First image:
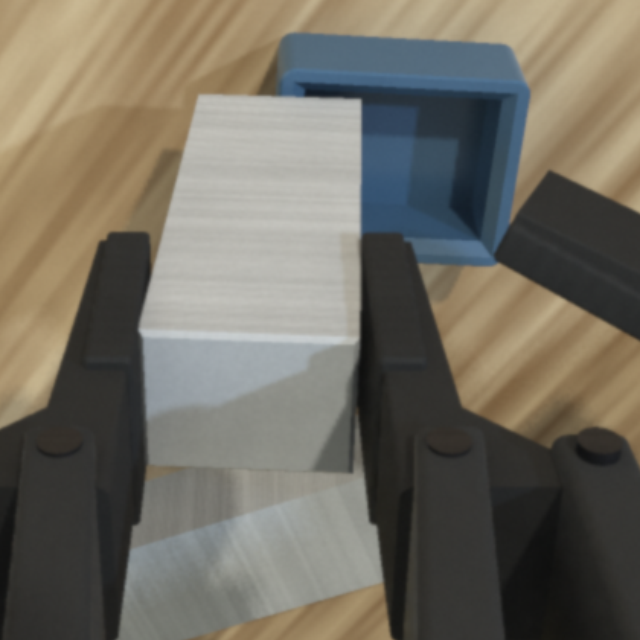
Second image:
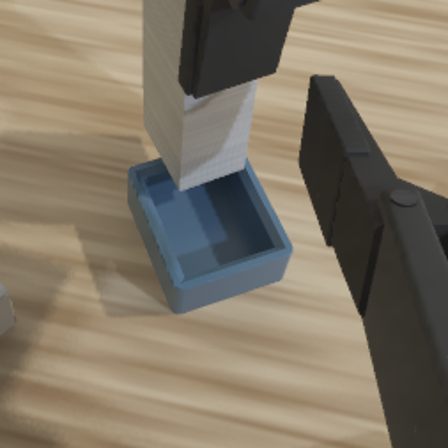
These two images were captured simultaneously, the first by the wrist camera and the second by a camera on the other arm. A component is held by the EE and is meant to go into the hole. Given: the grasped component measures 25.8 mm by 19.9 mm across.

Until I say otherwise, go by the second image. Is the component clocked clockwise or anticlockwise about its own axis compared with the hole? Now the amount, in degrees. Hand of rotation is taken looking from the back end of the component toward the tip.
3° anticlockwise
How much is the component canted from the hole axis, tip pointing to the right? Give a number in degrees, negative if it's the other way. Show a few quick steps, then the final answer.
Tip at (192, 147)
20 mm back along its center line: (195, 102)
If it were straight, that would be at (197, 106)
The difference has a component of 2.2 px to the left
At about 3.73 px/mm, that's 2.2 / 3.73 = 0.6 mm
Its back end leans asin(0.6 / 20) = 2° that way, so its tip points to the right
So: 2
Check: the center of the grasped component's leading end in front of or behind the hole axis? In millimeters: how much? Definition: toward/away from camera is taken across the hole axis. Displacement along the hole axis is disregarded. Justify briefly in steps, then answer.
The second image: tip at (192, 147), hole at (207, 208)
The first image: tip at (279, 152), hole at (396, 173)
Let g be the gap along the axis, d the offset away from the second image's camera, and s the offset to the right in the second image
s ≈ -6.7 mm
In the second image it looks 16.5 mm out along the axis: 0.49 g + 0.87 d + 0.03 s = 16.5
In the first image it looks -7.0 mm out along the axis: 0.45 g - 0.62 d - 0.64 s = -7.0
Solving: g = 0.8 mm, d = 18.8 mm
So: 18.8 mm behind
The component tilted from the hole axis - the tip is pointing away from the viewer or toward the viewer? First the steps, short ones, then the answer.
If it were straight, the component would be seen about 34° from end-on
It's seen about 37° from end-on
Its back end leans 37 - 34 = 3° away from the viewer, so its tip points toward the viewer
So: toward
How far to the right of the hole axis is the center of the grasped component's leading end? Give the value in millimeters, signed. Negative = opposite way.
-6.7
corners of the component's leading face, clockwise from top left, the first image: (203, 96), (357, 101), (352, 205), (205, 200)
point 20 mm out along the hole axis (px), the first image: (407, 230)
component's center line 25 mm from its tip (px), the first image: (270, 223)
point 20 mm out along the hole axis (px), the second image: (214, 170)
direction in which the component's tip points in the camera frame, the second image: [0.02, 0.63, 0.78]
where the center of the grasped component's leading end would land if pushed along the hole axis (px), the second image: (192, 149)
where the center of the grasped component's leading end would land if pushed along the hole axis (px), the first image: (279, 149)
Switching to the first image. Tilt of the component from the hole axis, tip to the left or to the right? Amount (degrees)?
4° right
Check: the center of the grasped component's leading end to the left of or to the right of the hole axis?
left
